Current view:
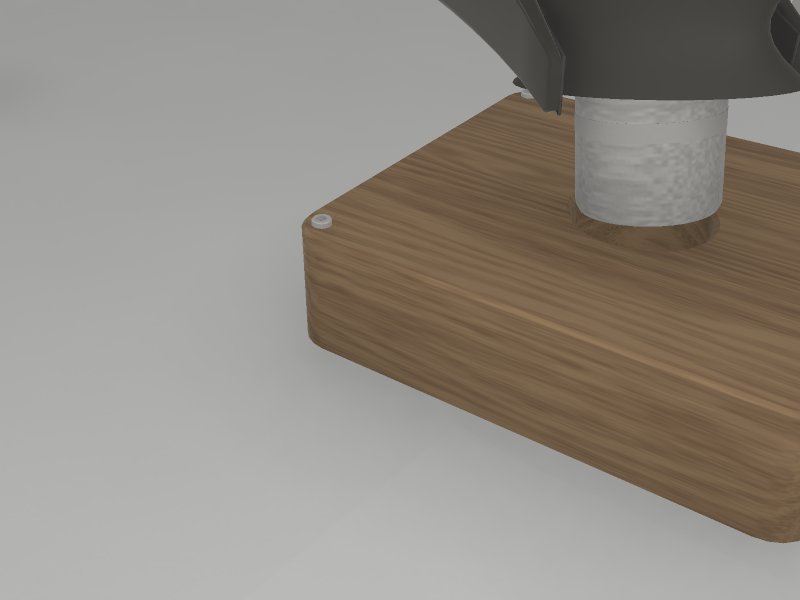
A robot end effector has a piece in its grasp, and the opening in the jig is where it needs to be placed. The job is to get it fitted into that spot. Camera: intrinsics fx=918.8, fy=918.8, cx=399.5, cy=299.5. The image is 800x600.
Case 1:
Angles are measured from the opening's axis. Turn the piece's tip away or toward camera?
away

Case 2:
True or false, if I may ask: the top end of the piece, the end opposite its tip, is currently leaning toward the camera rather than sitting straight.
False

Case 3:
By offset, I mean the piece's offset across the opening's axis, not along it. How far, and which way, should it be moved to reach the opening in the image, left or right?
1 mm left

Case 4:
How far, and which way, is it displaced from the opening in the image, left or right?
1 mm right

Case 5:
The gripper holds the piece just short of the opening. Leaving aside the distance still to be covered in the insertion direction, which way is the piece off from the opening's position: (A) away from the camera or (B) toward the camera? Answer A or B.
B

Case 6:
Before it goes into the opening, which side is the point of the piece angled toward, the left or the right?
It's angled toward the right.

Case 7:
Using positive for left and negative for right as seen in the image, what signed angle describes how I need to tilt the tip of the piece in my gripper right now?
8°

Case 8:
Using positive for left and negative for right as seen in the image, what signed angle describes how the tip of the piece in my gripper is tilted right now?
-8°
